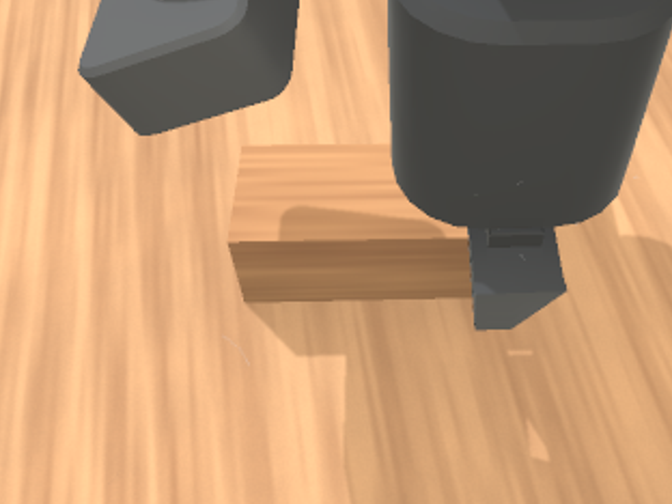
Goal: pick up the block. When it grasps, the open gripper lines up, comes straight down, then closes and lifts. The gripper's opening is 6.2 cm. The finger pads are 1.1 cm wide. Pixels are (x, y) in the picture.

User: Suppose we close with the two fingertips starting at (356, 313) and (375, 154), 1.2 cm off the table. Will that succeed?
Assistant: Yes.
